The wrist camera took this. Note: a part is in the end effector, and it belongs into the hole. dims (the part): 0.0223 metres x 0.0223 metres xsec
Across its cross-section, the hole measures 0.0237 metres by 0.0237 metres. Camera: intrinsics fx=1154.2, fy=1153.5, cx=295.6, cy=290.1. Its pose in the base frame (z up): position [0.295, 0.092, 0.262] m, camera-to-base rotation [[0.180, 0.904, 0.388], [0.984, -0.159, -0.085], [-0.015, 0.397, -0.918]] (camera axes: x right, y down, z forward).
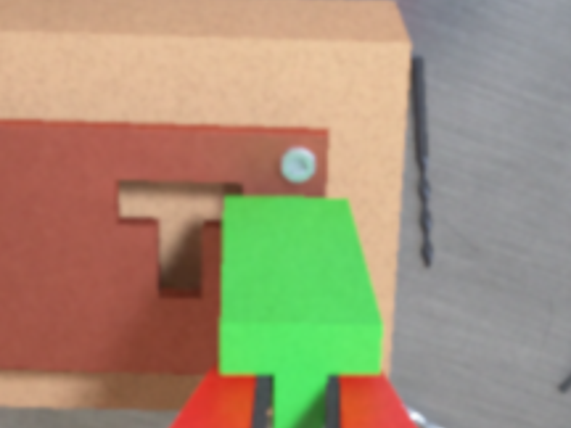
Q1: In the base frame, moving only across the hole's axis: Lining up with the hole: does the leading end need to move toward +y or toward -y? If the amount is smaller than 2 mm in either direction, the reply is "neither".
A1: -y

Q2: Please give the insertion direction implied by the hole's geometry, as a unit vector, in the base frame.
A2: [0.00, 0.00, -1.00]

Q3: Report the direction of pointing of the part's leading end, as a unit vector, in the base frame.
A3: [-0.01, -0.06, -1.00]

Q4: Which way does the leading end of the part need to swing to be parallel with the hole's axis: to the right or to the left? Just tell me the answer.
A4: right

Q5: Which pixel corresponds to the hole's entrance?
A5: (179, 241)

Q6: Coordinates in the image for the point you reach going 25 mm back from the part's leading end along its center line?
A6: (291, 311)

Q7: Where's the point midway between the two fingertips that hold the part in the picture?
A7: (298, 358)

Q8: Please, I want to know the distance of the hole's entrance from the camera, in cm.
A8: 21.9 cm

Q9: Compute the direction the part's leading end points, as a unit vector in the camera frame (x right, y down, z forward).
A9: [-0.05, -0.40, 0.92]

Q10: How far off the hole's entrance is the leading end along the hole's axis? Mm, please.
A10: 6 mm

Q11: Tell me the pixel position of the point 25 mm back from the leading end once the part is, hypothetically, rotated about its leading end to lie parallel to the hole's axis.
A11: (281, 310)

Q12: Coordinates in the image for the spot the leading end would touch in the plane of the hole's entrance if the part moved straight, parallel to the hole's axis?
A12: (285, 243)

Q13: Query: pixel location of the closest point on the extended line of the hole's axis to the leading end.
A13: (176, 252)
